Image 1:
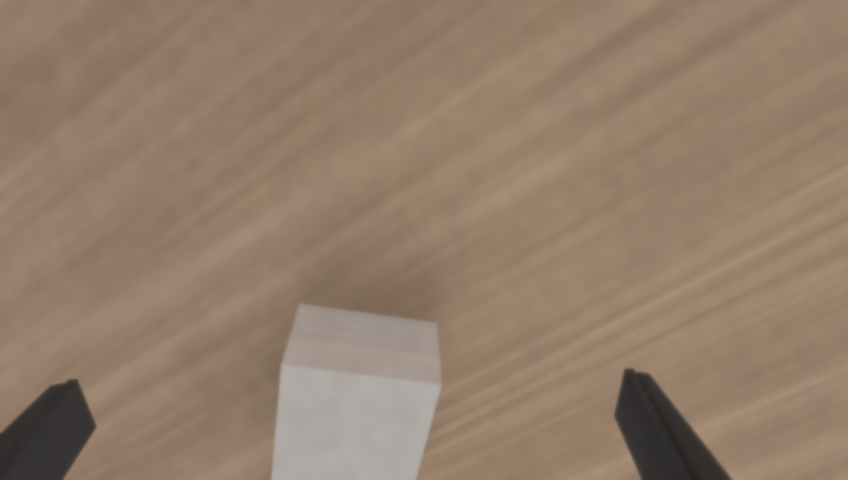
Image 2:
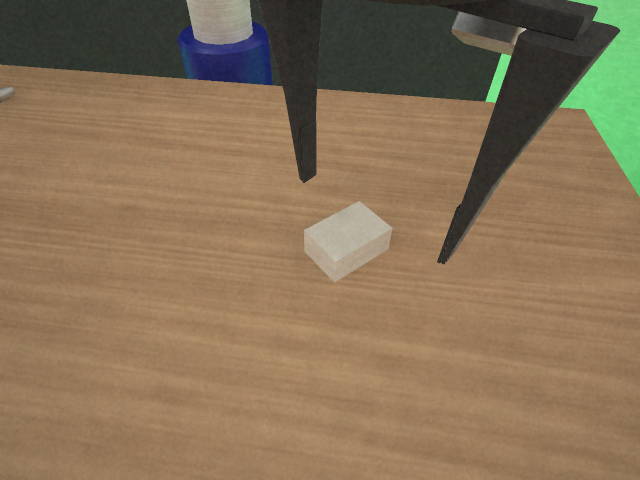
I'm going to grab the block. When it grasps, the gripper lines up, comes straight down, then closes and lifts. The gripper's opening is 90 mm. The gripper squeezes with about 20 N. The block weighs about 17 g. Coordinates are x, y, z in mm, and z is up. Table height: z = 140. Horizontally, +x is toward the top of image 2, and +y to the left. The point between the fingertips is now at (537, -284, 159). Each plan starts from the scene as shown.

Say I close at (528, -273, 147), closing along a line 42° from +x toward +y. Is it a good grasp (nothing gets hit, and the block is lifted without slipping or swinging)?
Yes

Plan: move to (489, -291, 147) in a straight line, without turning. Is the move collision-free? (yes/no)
no

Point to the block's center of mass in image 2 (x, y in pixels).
(347, 240)

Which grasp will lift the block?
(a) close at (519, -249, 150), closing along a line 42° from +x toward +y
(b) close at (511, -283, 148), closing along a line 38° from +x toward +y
(b)

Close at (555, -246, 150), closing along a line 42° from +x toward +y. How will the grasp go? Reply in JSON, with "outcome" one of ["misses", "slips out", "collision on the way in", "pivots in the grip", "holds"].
{"outcome": "collision on the way in"}

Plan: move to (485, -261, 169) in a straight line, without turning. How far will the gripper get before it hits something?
All the way

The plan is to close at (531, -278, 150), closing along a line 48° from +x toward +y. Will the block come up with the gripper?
Yes.

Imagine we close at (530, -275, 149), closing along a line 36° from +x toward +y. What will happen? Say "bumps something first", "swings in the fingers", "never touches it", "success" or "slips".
success

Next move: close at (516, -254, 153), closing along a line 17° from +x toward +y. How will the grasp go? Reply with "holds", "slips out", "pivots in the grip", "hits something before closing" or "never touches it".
slips out

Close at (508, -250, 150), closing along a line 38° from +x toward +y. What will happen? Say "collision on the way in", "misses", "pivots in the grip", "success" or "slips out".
misses

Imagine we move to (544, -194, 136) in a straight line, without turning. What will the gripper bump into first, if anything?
The block

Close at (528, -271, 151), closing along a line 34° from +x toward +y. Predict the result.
It's held firmly, and lifts cleanly.

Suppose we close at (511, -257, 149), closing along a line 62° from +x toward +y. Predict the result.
A finger catches its edge, and pushes it aside.

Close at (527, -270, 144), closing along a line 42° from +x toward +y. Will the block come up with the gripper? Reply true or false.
true
